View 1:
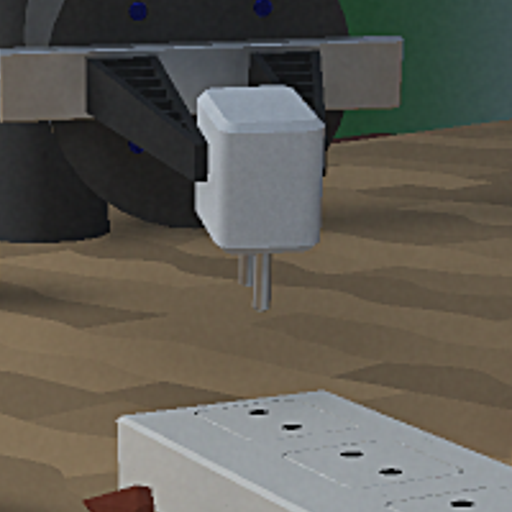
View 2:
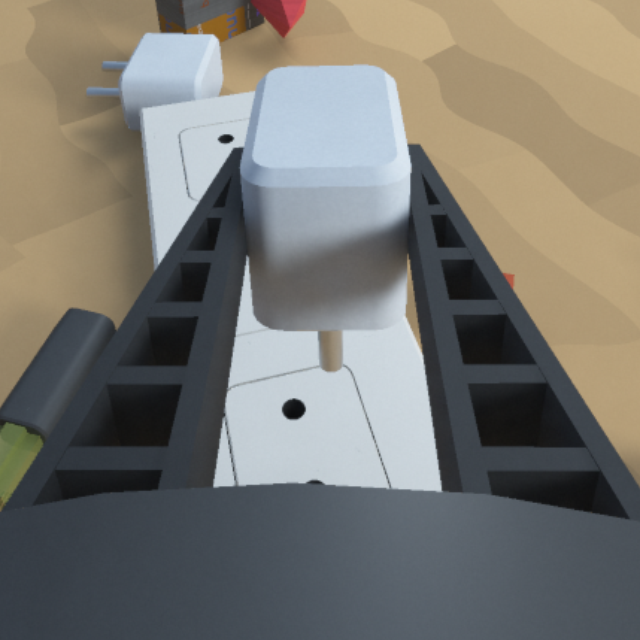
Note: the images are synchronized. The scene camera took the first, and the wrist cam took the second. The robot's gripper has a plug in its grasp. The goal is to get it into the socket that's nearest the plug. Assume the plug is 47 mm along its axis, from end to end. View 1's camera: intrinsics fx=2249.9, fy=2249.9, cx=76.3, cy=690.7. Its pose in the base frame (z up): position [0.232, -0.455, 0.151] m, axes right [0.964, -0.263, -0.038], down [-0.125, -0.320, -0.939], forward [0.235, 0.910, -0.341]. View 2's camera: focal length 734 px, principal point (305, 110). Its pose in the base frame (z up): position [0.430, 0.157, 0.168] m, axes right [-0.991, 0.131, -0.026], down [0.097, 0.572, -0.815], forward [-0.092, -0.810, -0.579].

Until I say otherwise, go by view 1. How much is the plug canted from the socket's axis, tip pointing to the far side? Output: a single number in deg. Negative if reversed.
8
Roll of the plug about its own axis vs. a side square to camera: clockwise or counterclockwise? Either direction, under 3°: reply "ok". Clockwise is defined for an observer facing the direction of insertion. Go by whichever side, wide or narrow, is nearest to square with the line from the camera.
Counterclockwise
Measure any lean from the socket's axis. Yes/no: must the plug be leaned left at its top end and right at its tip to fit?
yes
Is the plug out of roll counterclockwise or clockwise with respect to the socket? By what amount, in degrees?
15° clockwise
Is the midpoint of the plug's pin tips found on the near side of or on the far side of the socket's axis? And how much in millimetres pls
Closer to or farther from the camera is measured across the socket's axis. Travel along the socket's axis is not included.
6.9 mm to the near side
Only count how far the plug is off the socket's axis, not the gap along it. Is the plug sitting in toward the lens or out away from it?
in
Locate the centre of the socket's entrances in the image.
(275, 419)
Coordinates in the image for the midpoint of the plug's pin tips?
(254, 296)
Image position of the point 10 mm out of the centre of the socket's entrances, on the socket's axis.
(274, 380)
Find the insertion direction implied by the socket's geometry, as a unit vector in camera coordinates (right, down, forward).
[0.04, 0.94, 0.34]
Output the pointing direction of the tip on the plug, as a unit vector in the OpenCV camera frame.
[0.01, 0.88, 0.47]
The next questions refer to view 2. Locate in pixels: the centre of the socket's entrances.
(303, 448)
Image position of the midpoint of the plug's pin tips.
(331, 327)
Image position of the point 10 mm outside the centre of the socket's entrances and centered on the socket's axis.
(302, 422)
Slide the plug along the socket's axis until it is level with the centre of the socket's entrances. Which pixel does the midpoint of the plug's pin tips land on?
(332, 423)
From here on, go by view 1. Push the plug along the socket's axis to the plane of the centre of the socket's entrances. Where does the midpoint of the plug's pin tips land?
(255, 426)
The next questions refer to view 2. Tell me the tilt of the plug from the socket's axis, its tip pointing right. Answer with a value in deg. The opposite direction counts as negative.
1
